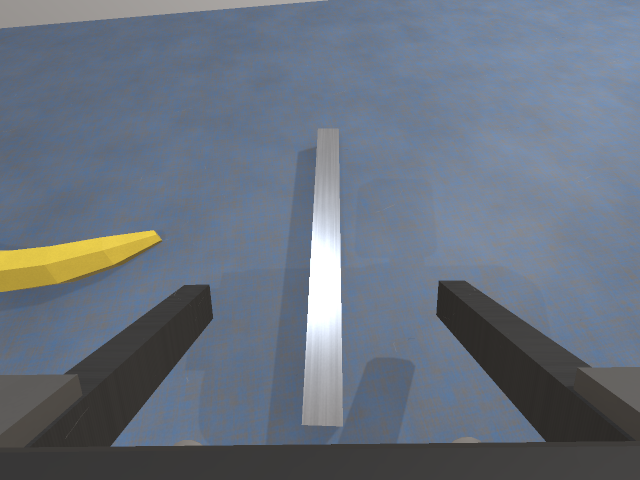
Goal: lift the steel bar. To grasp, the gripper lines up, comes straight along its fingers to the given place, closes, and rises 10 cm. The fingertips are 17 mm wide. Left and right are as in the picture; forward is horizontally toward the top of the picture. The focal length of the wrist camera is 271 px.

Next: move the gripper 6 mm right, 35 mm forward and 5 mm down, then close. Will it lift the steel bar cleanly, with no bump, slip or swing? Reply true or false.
false
